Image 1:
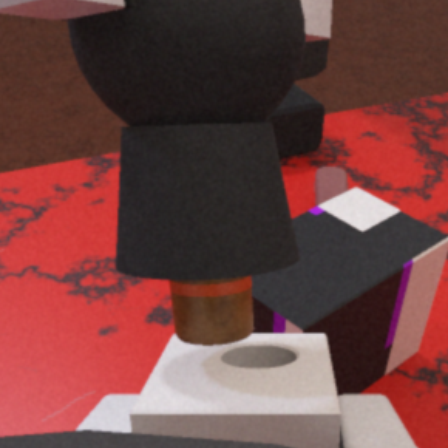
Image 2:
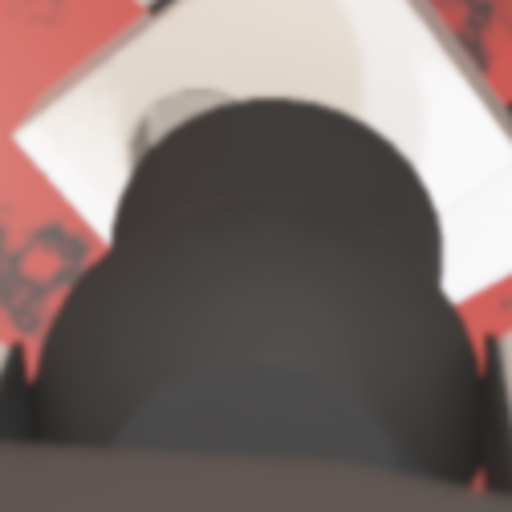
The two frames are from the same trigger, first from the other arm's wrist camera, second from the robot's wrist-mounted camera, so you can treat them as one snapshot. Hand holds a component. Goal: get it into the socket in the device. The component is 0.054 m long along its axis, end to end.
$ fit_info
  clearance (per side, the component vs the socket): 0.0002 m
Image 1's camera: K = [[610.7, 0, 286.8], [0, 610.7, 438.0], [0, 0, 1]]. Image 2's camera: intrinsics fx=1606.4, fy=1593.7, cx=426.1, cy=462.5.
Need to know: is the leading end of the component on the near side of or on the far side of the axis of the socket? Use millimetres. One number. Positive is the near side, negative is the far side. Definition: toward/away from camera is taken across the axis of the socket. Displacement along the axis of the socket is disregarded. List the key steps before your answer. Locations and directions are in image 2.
Image 2: leading end at (283, 212), socket at (202, 164)
Image 1: leading end at (214, 333), socket at (258, 354)
Let g be the gap along the axis, d the offset away from image 2's camera, and s the offset to the right in image 2
s ≈ 8.6 mm
In image 2 it looks 1.7 mm out along the axis: 0.32 g + 0.95 d - 0.08 s = 1.7
In image 1 it looks 3.6 mm out along the axis: 0.95 g + 0.27 d - 0.18 s = 3.6
Solving: g = 5.2 mm, d = 0.8 mm
=> -0.8
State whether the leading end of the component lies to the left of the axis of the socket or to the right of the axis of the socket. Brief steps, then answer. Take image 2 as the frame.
Leading end at (283, 212), socket at (202, 164)
Gap along the axis ≈ 5.3 mm
Pushed straight in, it lands at (286, 194)
Its miss has a component of 89.0 px right
Scale that way ≈ 10.37 px/mm
Offset = 89.0 / 10.37 = 8.6 mm
=> Right
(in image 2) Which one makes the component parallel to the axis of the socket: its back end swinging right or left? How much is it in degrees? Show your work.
Leading end at (283, 212)
30 mm back along its center line: (269, 343)
If it were straight, that would be at (261, 336)
The difference has a component of 9.5 px right
At about 12.77 px/mm, that's 9.5 / 12.77 = 0.7 mm
Its back end leans asin(0.7 / 30) = 1° that way, so its leading end points left
=> Left, 1°
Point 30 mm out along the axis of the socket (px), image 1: (255, 176)
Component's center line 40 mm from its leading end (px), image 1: (192, 61)
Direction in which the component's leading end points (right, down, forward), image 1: [0.03, 0.89, 0.46]
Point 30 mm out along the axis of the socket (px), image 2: (164, 275)
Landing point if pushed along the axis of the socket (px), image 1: (216, 362)
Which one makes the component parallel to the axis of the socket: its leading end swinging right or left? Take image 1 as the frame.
Left
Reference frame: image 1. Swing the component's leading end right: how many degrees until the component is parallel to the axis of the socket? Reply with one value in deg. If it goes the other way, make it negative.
-2
